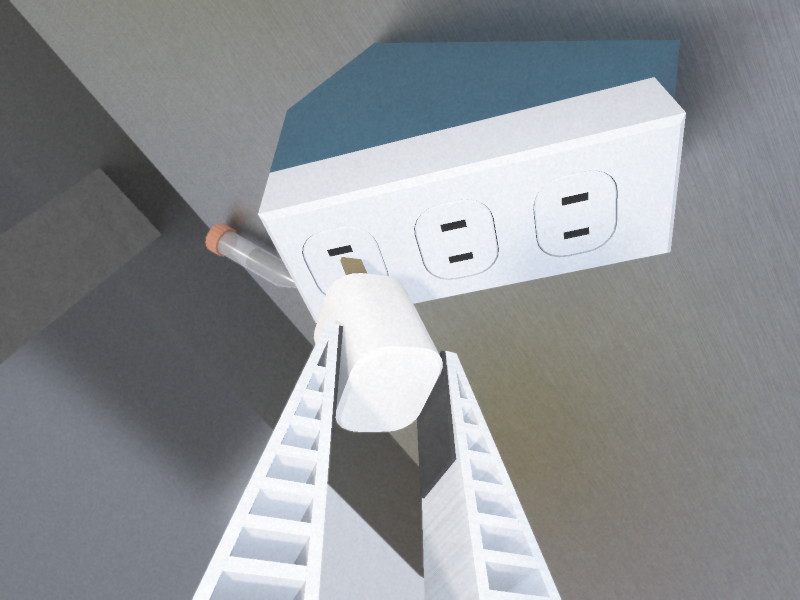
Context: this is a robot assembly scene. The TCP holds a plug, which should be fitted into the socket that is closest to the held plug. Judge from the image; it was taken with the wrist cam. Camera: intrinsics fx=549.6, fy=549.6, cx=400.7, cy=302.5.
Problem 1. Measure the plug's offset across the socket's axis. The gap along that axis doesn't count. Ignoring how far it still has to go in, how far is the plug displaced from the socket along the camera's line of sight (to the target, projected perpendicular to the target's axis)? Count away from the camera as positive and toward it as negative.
-0.8 mm
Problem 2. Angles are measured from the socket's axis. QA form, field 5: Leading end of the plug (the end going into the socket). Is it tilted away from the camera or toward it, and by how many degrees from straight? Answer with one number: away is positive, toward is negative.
7°
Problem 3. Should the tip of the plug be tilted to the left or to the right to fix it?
The tip should be tilted to the right.
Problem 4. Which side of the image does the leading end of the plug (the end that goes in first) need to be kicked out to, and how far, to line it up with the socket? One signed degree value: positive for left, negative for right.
-15°
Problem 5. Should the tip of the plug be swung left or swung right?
It should be swung right.
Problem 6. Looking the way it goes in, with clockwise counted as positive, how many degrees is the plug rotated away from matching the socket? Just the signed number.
+35
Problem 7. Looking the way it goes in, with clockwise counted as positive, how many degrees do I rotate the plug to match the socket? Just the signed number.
-35
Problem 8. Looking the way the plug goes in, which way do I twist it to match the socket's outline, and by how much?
Counterclockwise, 35°
